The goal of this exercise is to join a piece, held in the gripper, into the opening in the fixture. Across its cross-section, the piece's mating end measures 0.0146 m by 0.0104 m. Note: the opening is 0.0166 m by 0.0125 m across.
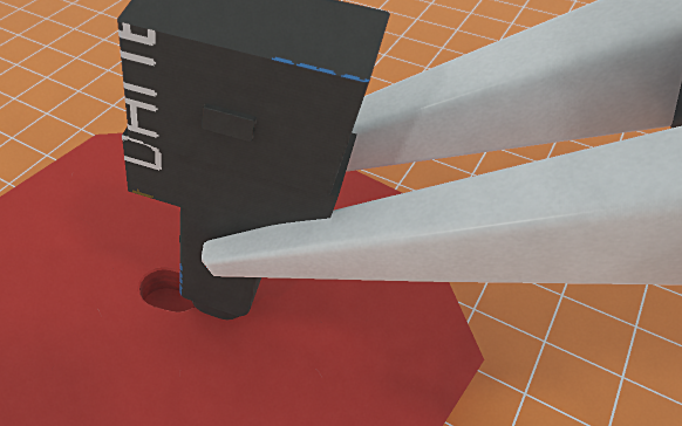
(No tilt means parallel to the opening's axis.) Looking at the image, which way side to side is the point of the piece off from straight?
Left
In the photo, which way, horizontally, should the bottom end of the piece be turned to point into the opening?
Right
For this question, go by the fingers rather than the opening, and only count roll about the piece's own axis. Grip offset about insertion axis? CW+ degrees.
+11.7°
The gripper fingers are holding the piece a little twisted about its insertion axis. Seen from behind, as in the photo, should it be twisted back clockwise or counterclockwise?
Counterclockwise
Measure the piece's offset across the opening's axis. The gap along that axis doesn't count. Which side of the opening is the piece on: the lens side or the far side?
the lens side
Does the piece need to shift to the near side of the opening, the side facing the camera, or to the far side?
far
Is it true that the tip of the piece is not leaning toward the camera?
Yes
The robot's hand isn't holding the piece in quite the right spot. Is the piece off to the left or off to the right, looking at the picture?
It's off to the right.
